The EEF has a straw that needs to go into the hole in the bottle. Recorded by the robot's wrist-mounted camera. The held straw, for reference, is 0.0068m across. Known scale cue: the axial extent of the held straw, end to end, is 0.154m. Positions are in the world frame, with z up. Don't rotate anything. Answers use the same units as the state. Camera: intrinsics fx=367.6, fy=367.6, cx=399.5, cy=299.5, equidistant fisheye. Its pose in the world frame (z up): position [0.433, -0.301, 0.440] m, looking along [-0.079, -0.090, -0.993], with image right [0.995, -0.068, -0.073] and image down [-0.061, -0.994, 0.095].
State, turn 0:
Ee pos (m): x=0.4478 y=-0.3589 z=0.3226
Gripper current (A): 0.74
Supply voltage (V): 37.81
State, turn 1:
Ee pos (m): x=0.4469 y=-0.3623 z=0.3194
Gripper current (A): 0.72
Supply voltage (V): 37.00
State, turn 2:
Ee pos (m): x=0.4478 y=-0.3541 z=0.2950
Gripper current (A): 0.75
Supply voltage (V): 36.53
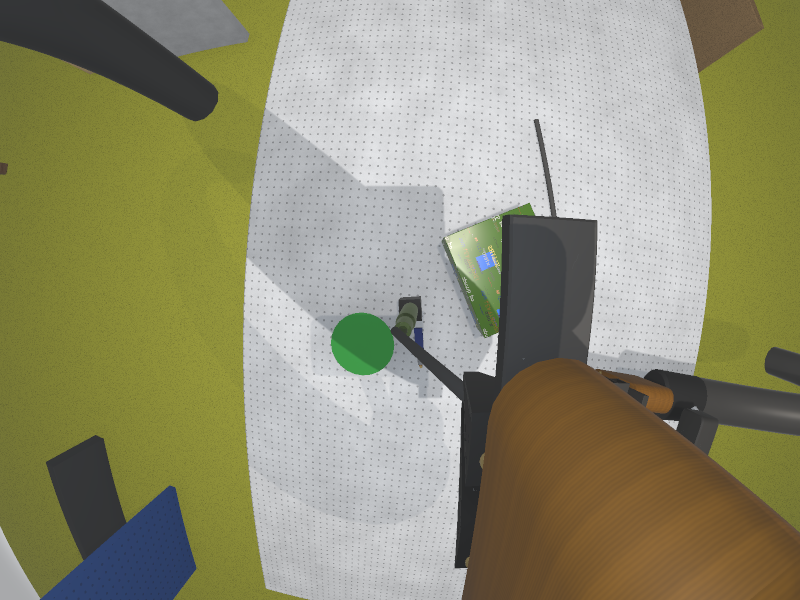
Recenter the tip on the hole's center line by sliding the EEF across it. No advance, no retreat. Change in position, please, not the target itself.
x=0.0057 y=-0.0006 z=0.0000

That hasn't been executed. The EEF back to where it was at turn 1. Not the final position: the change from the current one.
x=-0.0009 y=-0.0082 z=0.0244
